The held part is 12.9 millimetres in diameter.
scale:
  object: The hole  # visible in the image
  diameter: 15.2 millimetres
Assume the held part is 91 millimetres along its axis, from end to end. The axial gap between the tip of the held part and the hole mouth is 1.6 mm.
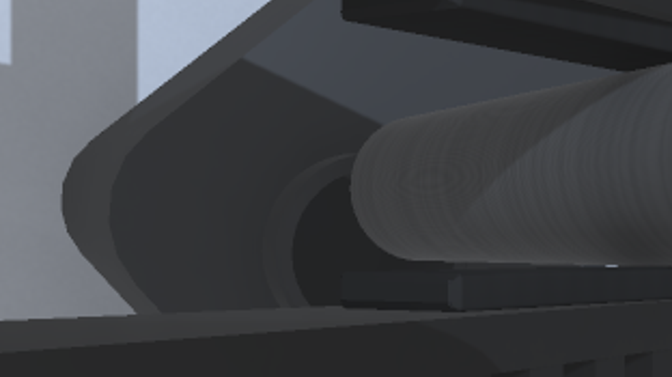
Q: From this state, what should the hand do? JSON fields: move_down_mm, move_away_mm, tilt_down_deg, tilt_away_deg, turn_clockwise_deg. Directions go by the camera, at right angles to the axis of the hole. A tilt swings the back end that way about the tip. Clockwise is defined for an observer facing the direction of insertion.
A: {"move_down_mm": 6.1, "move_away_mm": -2.4, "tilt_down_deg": 3, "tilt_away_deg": -4, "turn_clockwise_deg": 0}
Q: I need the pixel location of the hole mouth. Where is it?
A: (375, 252)
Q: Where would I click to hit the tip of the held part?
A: (414, 189)
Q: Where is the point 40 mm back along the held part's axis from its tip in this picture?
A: (640, 169)
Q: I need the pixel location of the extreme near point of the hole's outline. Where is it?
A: (292, 244)
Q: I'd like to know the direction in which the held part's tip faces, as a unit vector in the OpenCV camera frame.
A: [-0.51, 0.00, 0.86]
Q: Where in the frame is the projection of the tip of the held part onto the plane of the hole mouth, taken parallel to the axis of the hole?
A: (408, 188)
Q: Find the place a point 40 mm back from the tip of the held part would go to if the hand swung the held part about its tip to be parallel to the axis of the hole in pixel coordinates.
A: (597, 197)
